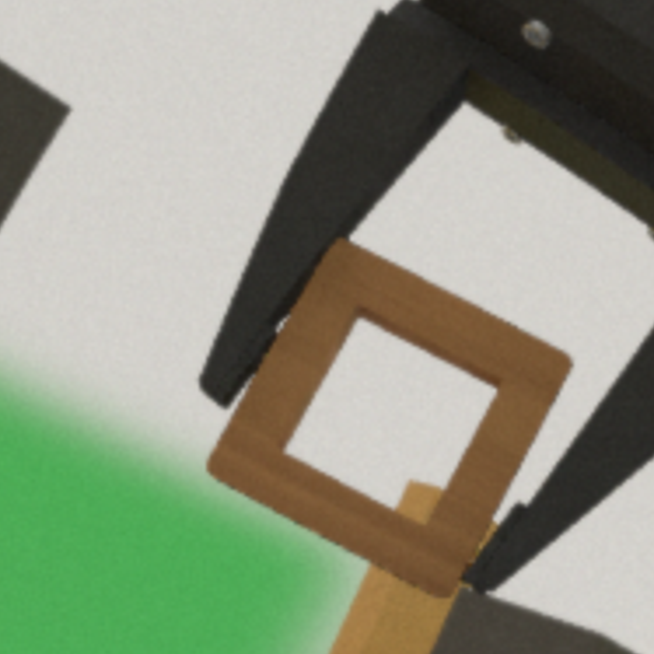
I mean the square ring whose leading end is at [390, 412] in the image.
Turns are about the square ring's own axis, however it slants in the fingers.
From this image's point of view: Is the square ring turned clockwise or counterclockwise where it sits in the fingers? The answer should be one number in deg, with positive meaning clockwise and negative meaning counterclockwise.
-8
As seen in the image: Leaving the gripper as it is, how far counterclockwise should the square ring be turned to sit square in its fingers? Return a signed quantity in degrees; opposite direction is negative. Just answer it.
-8
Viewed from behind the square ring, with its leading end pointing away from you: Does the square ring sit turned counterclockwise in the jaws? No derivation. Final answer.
no
